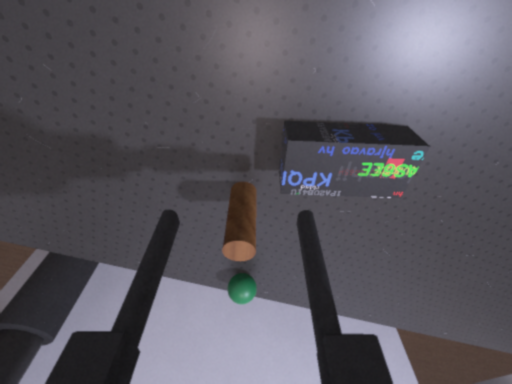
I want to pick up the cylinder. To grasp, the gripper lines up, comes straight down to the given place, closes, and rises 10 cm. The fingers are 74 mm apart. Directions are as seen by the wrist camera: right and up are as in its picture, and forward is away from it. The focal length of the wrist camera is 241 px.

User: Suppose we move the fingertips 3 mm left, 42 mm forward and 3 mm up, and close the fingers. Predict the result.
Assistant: It's held firmly, and lifts cleanly.

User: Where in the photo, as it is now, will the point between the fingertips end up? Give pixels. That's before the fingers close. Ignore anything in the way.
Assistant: (237, 209)

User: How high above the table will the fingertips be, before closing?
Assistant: 25 mm
